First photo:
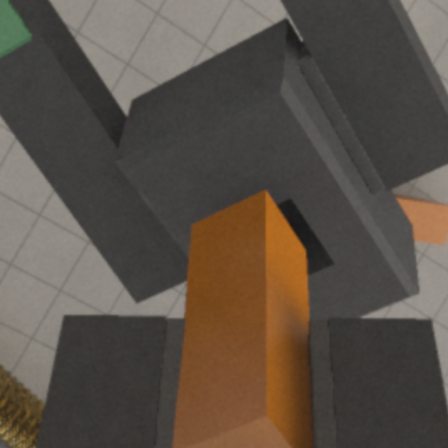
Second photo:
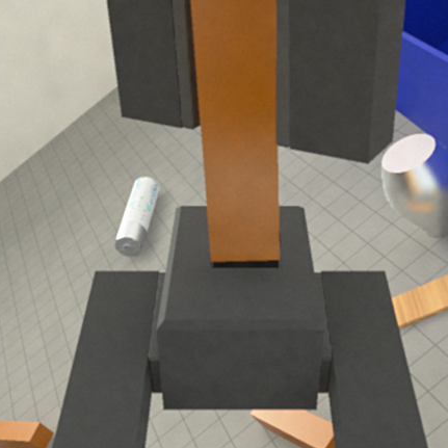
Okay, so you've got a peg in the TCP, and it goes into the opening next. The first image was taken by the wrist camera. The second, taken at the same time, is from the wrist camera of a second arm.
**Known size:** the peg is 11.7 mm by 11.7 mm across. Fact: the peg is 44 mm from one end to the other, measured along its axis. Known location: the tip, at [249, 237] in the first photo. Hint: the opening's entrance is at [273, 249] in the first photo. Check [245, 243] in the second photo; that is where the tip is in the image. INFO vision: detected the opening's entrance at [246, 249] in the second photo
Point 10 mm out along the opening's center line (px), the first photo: [271, 291]
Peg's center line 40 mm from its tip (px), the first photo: [246, 441]
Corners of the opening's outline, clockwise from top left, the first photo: [211, 234], [290, 197], [335, 264], [257, 297]
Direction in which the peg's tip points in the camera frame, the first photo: [0.01, -0.63, 0.77]
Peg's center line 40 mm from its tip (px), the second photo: [235, 7]
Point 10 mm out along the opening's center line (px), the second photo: [246, 202]
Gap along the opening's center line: 5.4 mm
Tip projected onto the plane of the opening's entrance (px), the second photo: [245, 268]
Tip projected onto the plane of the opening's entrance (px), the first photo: [251, 216]
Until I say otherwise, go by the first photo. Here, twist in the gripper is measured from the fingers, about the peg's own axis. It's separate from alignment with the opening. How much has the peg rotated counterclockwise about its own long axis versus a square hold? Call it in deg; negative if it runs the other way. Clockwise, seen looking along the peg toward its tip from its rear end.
30
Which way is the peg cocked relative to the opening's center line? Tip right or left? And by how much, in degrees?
Left, 2°
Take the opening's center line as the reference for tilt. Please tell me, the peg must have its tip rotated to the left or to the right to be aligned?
To the right.
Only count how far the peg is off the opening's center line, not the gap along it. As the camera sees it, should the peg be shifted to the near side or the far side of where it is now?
the far side
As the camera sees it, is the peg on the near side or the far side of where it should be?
the near side
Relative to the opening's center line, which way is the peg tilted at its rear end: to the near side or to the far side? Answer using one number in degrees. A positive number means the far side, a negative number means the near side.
-1
